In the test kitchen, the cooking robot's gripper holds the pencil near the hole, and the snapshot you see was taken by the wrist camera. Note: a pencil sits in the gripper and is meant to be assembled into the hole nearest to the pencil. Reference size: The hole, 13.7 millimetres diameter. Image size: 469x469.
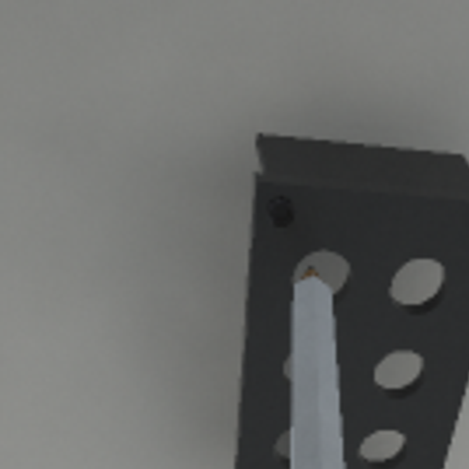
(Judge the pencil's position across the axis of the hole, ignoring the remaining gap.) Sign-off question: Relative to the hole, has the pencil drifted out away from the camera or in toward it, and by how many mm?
In toward the camera, 5.3 mm
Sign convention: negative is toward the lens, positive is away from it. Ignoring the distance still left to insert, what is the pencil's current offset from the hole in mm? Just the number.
-5.3
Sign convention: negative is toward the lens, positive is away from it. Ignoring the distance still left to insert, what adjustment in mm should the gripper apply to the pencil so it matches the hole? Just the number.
5.3
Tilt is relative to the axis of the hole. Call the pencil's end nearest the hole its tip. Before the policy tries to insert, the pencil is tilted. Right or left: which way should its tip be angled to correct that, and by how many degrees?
Left, 5 degrees
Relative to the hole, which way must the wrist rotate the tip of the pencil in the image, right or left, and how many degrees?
Left, 5 degrees
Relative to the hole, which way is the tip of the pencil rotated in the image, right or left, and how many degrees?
Right, 5 degrees
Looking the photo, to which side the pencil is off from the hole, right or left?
Left
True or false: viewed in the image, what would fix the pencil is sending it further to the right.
True
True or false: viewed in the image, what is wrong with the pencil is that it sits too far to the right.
False
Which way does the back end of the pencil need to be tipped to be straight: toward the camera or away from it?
The back end needs to be tipped away from the camera.
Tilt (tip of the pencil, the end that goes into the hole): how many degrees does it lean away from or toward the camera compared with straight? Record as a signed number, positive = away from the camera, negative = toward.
8°
